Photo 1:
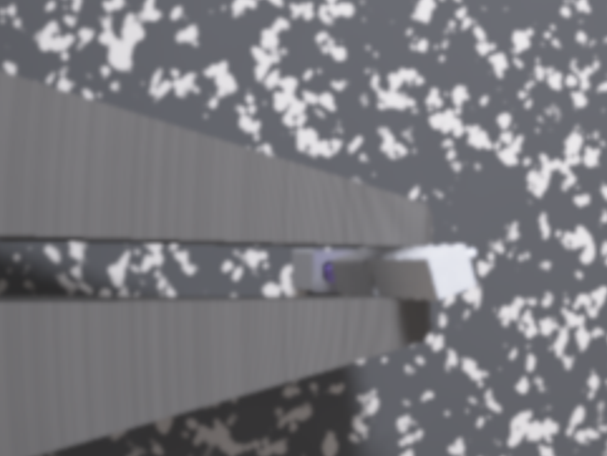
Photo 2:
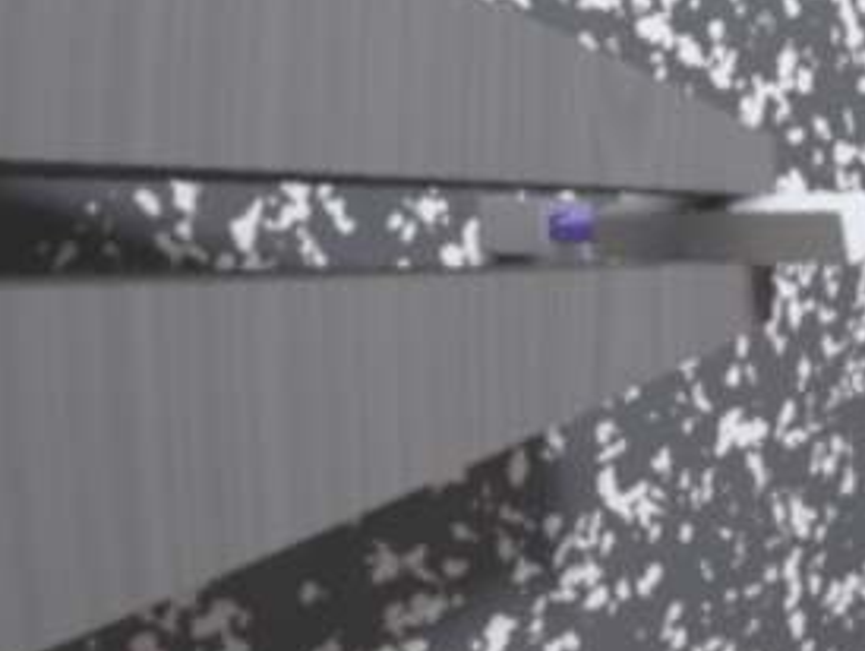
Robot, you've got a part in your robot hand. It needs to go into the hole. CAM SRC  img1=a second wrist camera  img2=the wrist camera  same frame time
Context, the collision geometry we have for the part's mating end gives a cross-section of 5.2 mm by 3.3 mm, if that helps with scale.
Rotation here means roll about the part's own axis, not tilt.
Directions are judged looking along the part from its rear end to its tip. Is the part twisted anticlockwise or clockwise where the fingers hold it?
Anticlockwise
